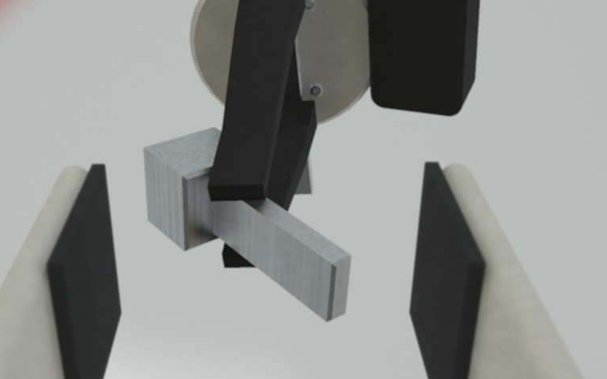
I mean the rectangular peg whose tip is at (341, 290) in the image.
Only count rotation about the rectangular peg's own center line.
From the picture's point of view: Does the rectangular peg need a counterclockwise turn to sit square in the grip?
yes

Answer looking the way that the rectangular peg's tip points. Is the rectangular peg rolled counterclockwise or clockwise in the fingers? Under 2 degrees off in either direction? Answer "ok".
counterclockwise

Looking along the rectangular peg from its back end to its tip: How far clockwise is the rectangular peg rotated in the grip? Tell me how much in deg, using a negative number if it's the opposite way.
-11

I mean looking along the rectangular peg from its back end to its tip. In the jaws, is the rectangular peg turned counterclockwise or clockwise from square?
counterclockwise
